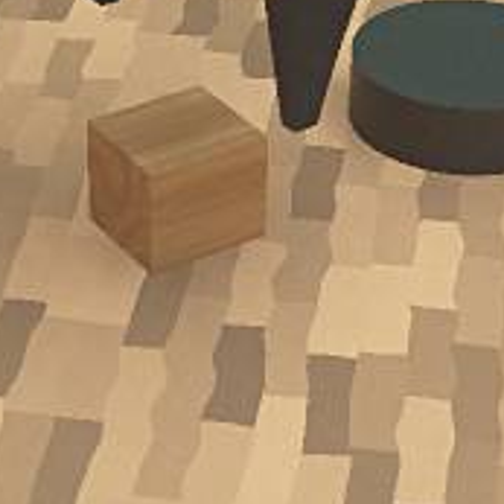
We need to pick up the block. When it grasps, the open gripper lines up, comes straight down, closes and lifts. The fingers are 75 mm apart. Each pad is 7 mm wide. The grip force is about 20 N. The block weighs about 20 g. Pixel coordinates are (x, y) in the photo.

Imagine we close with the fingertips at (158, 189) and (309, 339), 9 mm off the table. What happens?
A finger hits the block on the way in.
